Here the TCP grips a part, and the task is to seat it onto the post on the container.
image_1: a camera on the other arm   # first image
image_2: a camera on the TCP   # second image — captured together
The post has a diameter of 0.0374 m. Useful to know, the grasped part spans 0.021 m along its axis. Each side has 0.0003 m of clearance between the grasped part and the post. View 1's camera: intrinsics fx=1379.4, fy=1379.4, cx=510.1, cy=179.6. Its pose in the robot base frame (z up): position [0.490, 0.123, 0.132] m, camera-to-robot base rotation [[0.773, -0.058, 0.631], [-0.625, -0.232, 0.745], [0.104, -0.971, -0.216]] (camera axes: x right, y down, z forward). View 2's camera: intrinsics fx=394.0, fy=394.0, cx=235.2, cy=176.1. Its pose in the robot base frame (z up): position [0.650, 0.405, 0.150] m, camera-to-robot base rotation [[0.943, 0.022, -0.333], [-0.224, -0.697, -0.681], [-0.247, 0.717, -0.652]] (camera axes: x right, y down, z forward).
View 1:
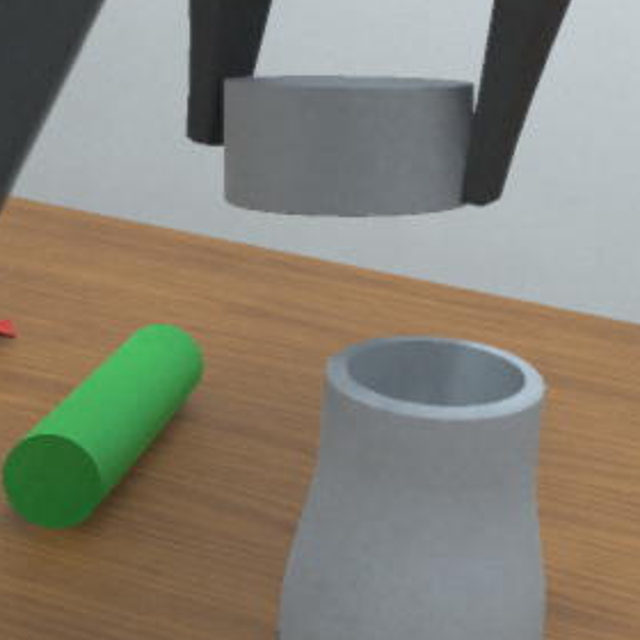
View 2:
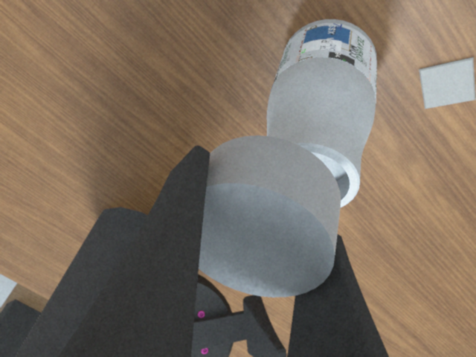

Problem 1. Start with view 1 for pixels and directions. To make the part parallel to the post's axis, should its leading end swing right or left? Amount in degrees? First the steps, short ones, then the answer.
Leading end at (349, 199)
20 mm back along its center line: (350, 84)
If it were straight, that would be at (358, 86)
The difference has a component of 9.1 px left
At about 5.87 px/mm, that's 9.1 / 5.87 = 1.6 mm
Its tail end leans asin(1.6 / 20) = 5° that way, so its leading end points right
Answer: 5 deg left
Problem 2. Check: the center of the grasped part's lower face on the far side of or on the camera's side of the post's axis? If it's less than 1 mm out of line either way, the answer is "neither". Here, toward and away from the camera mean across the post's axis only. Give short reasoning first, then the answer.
View 1: leading end at (349, 199), post at (436, 371)
View 2: leading end at (267, 195), post at (307, 182)
Let g be the gap along the axis, d the offset away from view 1's camera, and s the offset to the right in view 1
s ≈ -17.4 mm
In view 1 it looks 28.1 mm out along the axis: 0.94 g + 0.35 d + 0.01 s = 28.1
In view 2 it looks 6.0 mm out along the axis: 0.74 g - 0.62 d + 0.27 s = 6.0
Solving: g = 25.3 mm, d = 12.9 mm
Answer: far side
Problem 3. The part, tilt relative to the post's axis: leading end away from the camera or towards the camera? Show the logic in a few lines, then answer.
If it were straight, the part would be seen about 76° from end-on
It's seen about 83° from end-on
Its tail end leans 83 - 76 = 7° away from the camera, so its leading end points towards the camera
Answer: towards
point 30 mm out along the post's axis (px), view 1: (453, 200)
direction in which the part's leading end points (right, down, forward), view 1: [-0.02, 0.99, 0.11]
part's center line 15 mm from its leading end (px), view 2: (255, 231)
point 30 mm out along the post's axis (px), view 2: (295, 249)
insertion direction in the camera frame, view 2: [0.25, -0.72, 0.65]
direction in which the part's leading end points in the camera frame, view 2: [0.27, -0.62, 0.74]
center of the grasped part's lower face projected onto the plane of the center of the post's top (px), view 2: (281, 139)
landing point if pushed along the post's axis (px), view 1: (338, 337)
